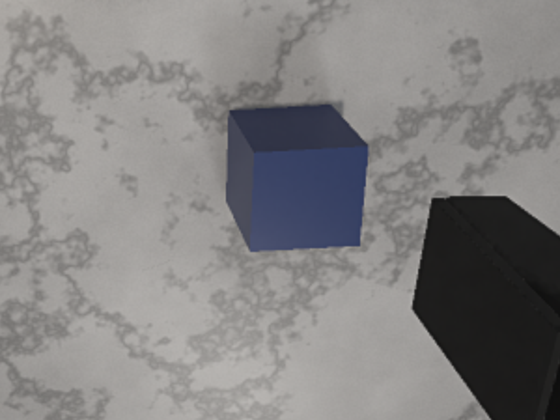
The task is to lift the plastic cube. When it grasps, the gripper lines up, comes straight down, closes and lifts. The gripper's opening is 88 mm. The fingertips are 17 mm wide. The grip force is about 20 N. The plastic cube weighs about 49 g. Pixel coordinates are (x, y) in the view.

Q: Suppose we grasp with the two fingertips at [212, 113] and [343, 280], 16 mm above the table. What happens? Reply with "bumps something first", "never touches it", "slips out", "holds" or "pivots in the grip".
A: holds
